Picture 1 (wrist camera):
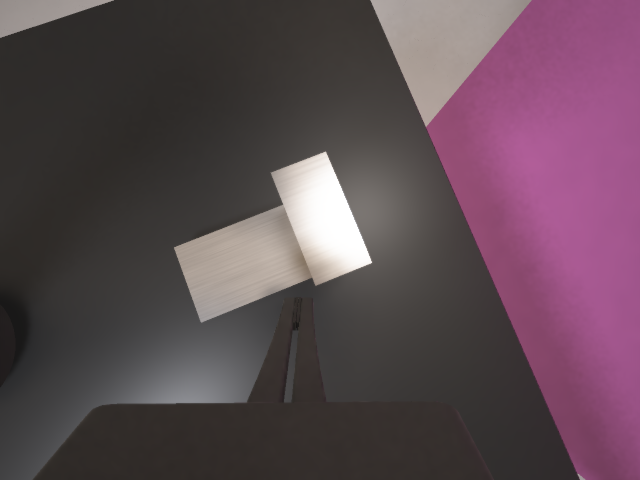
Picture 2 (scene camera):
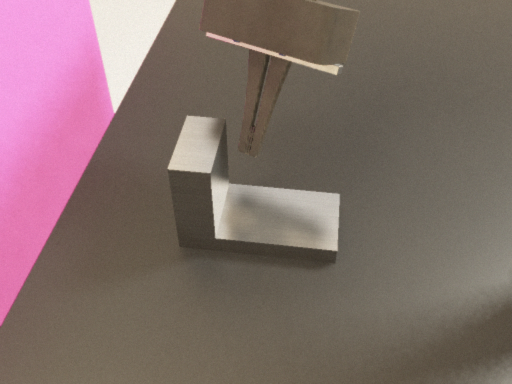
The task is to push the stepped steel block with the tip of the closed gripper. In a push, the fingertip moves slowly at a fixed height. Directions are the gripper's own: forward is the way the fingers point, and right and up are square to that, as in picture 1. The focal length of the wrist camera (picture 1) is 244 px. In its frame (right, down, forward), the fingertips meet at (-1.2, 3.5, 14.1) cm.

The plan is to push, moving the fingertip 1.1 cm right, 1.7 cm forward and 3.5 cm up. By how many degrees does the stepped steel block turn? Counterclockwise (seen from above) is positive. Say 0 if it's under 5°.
27
